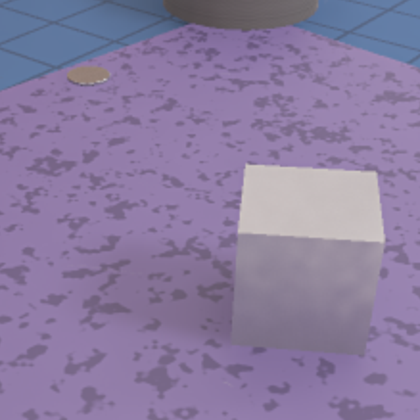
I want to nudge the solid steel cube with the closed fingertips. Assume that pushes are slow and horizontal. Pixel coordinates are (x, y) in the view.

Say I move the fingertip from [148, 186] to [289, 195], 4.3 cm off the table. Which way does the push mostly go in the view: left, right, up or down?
right

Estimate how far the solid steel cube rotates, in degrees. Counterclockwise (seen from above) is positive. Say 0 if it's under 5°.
-28
